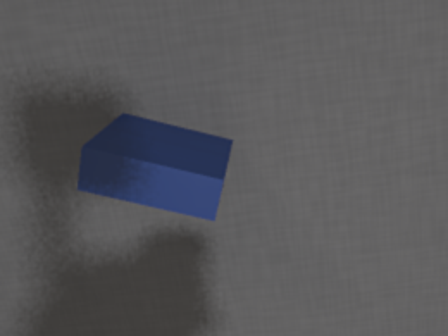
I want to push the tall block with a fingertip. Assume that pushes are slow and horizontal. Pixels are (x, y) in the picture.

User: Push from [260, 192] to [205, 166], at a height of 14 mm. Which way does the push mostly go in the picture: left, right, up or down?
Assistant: left

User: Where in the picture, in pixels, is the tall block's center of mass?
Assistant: [164, 161]

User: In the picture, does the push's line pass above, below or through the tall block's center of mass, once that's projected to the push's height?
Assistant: Through it

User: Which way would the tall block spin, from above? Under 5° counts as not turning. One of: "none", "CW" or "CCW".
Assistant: none
